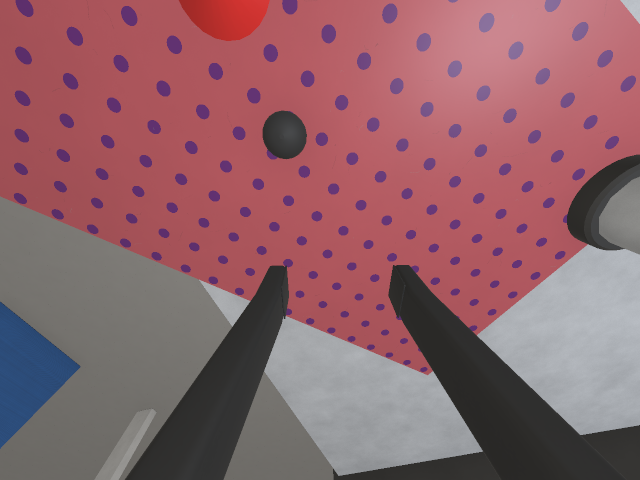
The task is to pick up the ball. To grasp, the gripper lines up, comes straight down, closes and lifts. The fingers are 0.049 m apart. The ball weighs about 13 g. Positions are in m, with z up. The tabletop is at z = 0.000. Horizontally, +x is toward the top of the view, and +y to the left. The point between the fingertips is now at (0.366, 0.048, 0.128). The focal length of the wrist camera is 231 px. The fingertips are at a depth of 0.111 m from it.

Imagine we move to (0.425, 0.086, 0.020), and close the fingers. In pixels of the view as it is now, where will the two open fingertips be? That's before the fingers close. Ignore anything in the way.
(250, 135) and (313, 135)

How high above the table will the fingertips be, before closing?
0.020 m

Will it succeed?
Yes.

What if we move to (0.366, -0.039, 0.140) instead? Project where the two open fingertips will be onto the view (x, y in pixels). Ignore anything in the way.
(487, 297) and (600, 296)

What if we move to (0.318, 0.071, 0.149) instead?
(242, 387) and (343, 386)

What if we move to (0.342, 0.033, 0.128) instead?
(319, 317) and (413, 316)

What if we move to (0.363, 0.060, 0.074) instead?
(279, 238) and (350, 237)
